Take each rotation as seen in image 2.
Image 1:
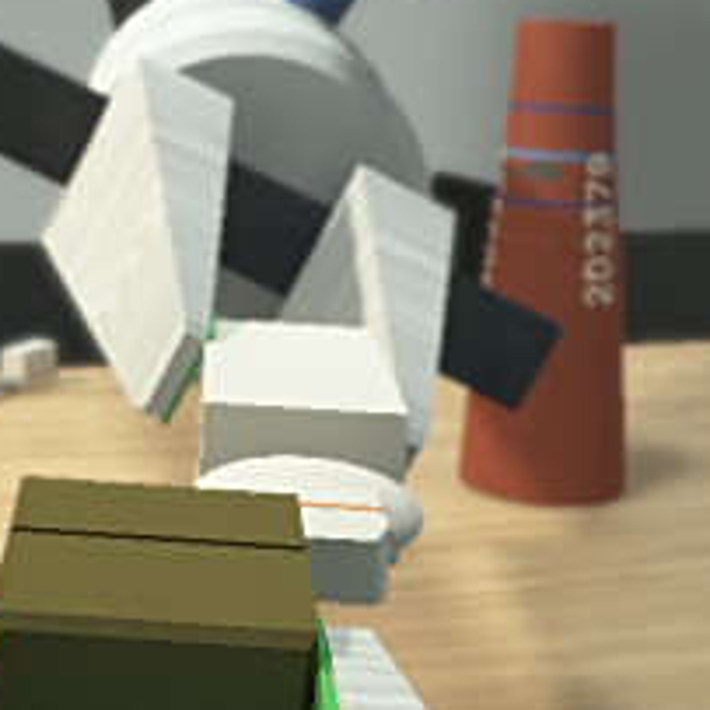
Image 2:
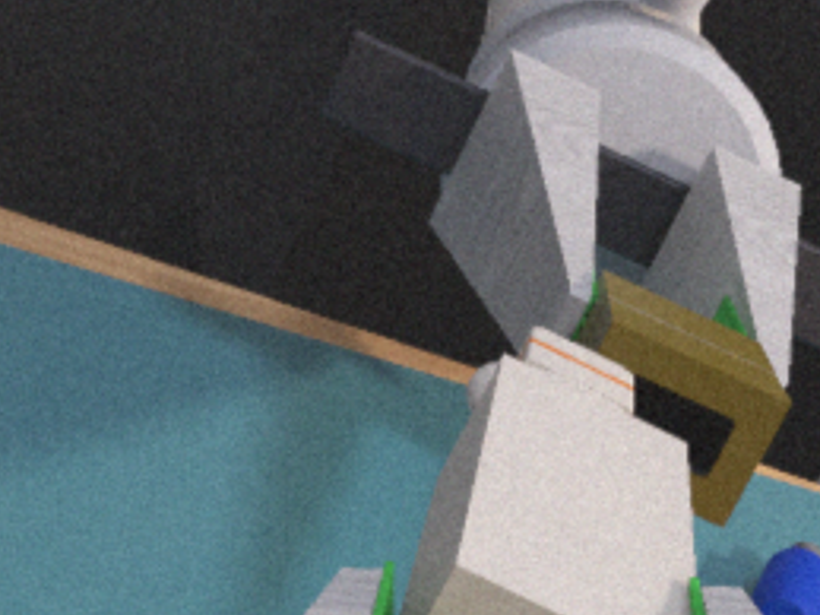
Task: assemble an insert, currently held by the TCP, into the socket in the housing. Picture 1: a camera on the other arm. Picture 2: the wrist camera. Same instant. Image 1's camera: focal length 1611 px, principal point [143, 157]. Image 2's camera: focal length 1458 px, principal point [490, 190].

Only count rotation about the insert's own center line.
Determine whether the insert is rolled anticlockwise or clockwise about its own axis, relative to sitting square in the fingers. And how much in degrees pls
Clockwise, 24°
